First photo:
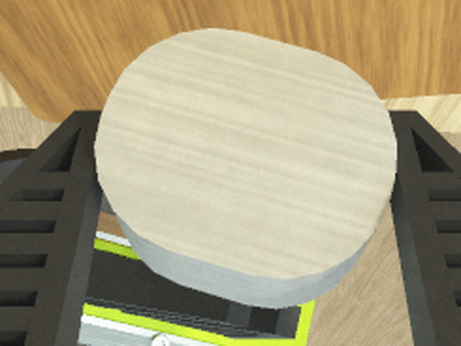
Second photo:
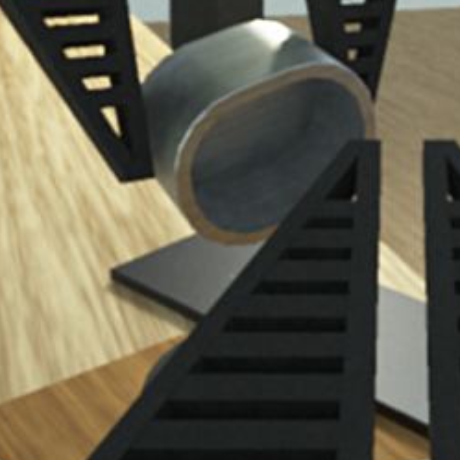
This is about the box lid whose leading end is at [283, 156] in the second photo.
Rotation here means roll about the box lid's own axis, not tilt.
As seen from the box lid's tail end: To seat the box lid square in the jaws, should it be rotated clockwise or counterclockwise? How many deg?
counterclockwise, 17°
